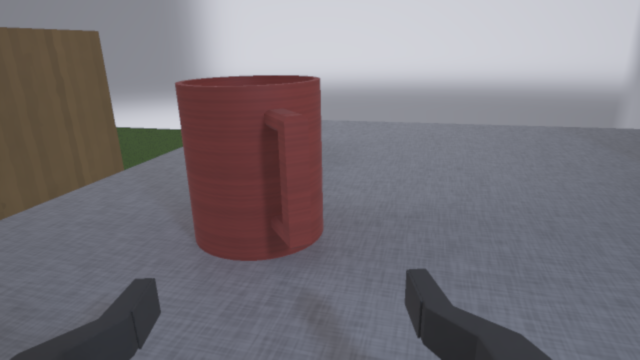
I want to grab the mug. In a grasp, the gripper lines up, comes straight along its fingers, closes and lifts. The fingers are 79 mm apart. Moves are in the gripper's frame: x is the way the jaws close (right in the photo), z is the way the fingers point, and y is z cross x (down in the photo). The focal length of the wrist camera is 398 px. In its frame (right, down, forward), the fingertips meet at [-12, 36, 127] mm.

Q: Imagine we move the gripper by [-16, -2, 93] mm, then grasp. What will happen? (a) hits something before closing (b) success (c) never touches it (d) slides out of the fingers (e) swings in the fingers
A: b
